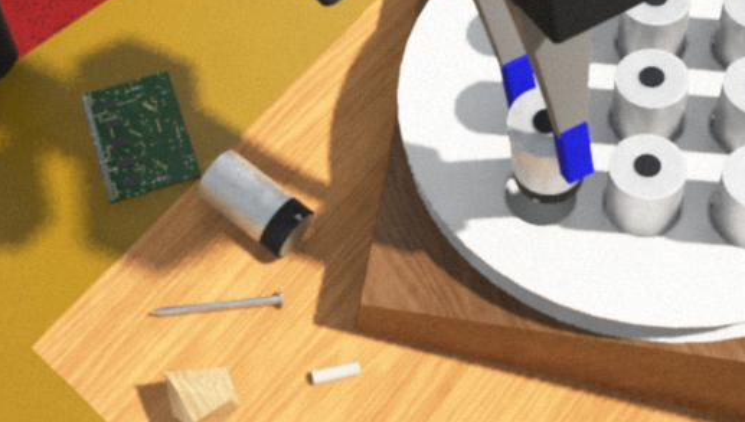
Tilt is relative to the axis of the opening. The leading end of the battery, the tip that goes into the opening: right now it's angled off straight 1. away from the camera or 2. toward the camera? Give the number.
1
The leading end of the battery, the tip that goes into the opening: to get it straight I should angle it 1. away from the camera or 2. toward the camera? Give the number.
2
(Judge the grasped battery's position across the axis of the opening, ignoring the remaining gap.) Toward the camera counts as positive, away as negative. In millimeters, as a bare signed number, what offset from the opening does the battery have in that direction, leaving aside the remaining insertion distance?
-2.2
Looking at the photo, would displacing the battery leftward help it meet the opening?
Yes
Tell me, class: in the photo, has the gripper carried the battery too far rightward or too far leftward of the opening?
It has carried it too far rightward.
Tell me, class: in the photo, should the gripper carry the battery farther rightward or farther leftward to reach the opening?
It should carry it farther leftward.
